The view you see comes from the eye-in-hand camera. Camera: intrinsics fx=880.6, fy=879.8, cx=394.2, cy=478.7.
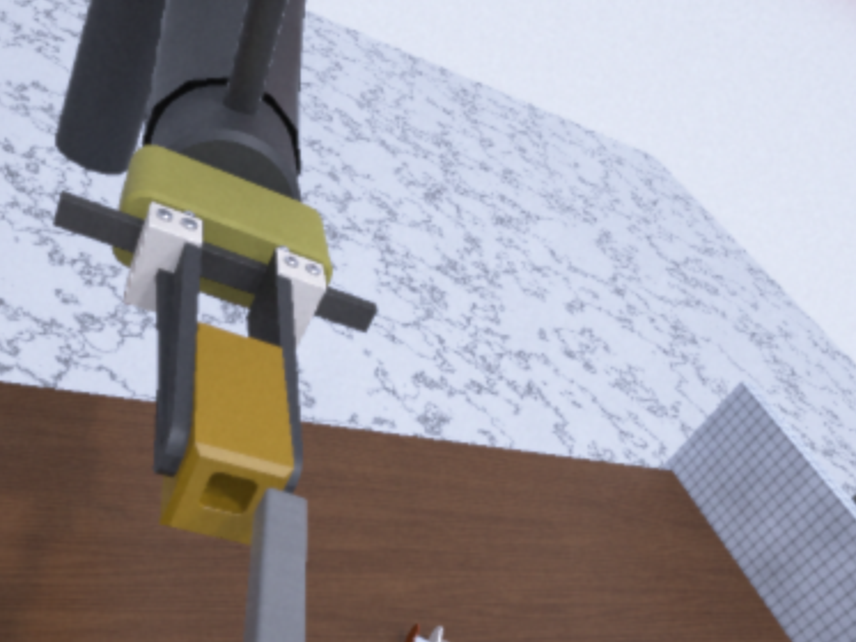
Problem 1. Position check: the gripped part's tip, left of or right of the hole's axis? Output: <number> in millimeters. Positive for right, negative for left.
+12.3
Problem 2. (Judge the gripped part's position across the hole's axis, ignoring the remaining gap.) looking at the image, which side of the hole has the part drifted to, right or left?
right
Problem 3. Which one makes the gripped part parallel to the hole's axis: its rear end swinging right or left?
Right
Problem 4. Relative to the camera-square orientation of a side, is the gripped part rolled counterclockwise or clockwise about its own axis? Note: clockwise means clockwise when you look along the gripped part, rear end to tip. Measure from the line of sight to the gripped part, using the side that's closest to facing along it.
Clockwise
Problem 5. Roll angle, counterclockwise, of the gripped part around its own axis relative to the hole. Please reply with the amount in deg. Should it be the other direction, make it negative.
-0.7
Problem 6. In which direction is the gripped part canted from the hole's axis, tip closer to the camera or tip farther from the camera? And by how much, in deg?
Farther, 1.5°
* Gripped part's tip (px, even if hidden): [280, 506]
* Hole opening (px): [228, 494]
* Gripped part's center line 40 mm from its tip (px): [274, 632]
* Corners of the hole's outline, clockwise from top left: [213, 470], [260, 482], [243, 516], [197, 505]
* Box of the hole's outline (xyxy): [197, 470, 260, 516]
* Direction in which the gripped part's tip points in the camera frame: [-0.07, -0.63, 0.77]
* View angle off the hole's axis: 41.5°
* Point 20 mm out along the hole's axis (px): [229, 551]
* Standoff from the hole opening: 6.9 mm
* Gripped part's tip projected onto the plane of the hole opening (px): [278, 488]
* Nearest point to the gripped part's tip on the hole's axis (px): [228, 513]
